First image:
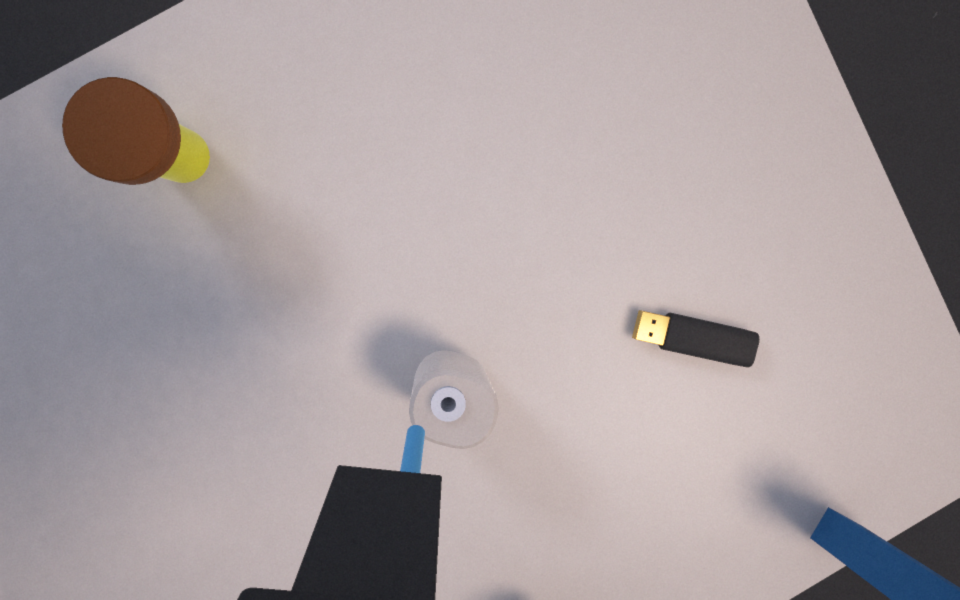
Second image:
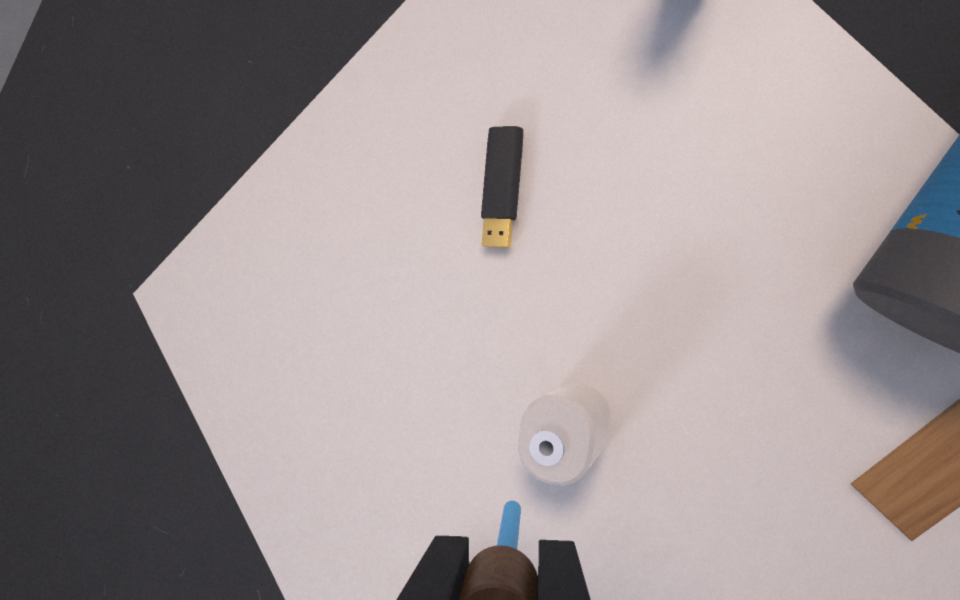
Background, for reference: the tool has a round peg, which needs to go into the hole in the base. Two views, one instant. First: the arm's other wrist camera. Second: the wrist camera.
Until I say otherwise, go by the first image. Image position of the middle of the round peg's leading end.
(415, 432)

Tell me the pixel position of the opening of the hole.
(448, 404)

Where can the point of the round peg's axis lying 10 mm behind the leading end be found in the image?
(412, 455)

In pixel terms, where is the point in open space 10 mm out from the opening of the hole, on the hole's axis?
(448, 413)

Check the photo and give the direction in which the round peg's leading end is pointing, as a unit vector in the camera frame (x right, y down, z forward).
[-0.03, -0.34, 0.94]

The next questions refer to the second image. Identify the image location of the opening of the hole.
(546, 448)

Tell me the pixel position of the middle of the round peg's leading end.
(512, 509)

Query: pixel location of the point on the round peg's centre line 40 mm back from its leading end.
(502, 579)

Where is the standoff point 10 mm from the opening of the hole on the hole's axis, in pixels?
(538, 455)

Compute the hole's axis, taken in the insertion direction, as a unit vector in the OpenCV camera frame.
[0.37, 0.04, 0.93]

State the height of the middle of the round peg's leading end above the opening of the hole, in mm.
34.1 mm

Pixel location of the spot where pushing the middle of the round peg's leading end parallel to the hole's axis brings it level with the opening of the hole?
(544, 476)

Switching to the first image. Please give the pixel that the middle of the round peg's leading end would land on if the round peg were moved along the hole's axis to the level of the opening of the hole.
(419, 399)

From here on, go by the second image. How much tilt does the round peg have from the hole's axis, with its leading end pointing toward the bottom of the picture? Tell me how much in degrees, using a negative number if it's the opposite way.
-1

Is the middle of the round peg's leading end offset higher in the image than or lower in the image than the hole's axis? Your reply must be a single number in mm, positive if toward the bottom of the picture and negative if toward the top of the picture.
9.6

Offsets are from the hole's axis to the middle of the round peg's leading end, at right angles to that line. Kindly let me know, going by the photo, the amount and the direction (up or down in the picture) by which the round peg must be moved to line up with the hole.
Up, 9.6 mm

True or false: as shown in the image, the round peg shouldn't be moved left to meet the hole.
True
